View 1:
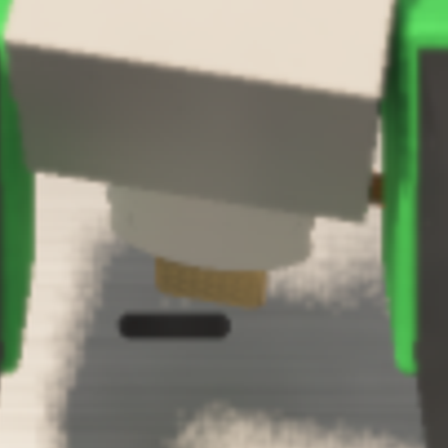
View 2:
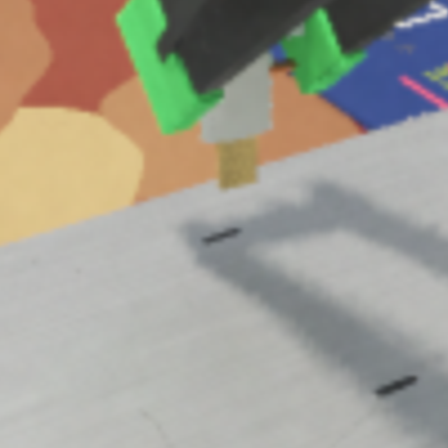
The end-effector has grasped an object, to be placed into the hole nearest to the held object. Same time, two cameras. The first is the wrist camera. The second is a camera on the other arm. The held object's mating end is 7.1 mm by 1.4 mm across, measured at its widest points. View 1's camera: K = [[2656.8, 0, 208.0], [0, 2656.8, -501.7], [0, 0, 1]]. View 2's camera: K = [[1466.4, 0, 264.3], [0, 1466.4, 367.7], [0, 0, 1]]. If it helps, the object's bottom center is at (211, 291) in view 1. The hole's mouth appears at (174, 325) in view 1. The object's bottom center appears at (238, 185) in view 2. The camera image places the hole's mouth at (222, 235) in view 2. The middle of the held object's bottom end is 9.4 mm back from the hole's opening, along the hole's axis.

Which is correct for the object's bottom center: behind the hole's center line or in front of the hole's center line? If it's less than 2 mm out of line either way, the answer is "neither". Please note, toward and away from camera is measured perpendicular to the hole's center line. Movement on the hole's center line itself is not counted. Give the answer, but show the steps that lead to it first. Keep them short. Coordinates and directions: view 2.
View 2: bottom at (238, 185), hole at (222, 235)
View 1: bottom at (211, 291), hole at (174, 325)
Let g be the gap along the axis, d the offset away from view 2's camera, and s the offset to the right in view 2
s ≈ 2.7 mm
In view 2 it looks 8.2 mm out along the axis: 0.85 g + 0.53 d = 8.2
In view 1 it looks 1.9 mm out along the axis: 0.33 g + 0.78 d - 0.53 s = 1.9
Solving: g = 9.5 mm, d = 0.3 mm
Answer: neither
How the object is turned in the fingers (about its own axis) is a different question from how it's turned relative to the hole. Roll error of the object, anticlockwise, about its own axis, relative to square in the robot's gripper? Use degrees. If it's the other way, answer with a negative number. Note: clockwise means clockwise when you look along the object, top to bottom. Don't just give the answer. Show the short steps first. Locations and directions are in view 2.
Across its bottom, its midline runs from (218, 189) to (257, 180)
Square in the fingers, that would run from (219, 191) to (255, 179)
So it's rolled about 10° clockwise
Answer: -10
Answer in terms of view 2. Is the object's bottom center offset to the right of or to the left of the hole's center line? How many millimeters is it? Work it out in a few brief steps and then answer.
Bottom at (238, 185), hole at (222, 235)
Gap along the axis ≈ 9.4 mm
Pushed straight in, it lands at (238, 234)
Its miss has a component of 16.0 px to the right
Scale that way ≈ 6.02 px/mm
Offset = 16.0 / 6.02 = 2.7 mm
Answer: right, 2.7 mm
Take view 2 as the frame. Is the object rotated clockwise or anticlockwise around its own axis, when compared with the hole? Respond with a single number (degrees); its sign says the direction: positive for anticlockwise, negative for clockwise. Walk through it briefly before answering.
Across its bottom, its midline runs from (218, 189) to (257, 180)
Matched to the hole, that would run from (219, 191) to (256, 179)
So it's rolled about 9° clockwise
Answer: -9
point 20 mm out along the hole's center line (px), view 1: (170, 211)
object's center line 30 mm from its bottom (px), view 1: (208, 80)
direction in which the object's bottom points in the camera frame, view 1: [0.01, 0.61, 0.79]
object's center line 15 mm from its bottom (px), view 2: (235, 100)
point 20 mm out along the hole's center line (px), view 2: (220, 127)
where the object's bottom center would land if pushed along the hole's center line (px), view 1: (211, 342)
